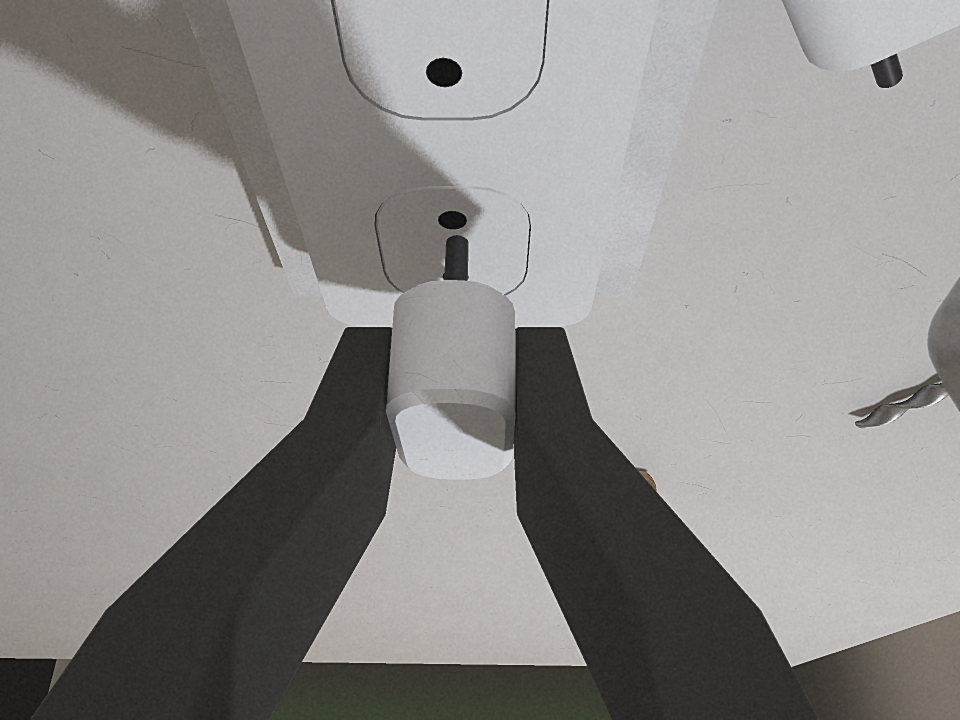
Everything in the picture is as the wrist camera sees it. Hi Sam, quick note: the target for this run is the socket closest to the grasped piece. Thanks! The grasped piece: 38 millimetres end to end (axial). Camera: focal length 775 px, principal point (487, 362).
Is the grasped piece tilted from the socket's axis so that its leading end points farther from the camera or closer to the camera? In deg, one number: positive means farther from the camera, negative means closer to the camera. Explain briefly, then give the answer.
Leading end at (458, 268)
30 mm back along its center line: (454, 403)
If it were straight, that would be at (456, 400)
The difference has a component of 2.7 px farther from the camera
At about 2.39 px/mm, that's 2.7 / 2.39 = 1.1 mm
Its tail end leans asin(1.1 / 30) = 2° that way, so its leading end points closer to the camera
Answer: -2

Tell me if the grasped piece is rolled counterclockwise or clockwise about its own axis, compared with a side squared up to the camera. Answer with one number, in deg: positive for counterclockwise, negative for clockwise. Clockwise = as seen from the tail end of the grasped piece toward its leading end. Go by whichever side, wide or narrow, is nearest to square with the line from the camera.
3

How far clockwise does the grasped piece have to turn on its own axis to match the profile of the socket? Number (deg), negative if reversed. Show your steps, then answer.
Across its leading end, its midline runs from (448, 268) to (469, 268)
Matched to the socket, that would run from (448, 268) to (469, 268)
So it's rolled about 0°
Answer: 0

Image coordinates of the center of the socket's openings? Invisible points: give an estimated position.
(454, 250)

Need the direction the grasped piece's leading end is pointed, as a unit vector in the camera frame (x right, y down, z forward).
[0.01, -0.89, 0.45]

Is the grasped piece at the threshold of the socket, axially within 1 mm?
no

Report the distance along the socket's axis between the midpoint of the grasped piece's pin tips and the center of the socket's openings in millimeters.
4.9 mm

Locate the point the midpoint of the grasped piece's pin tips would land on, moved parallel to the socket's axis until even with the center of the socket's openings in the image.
(459, 249)
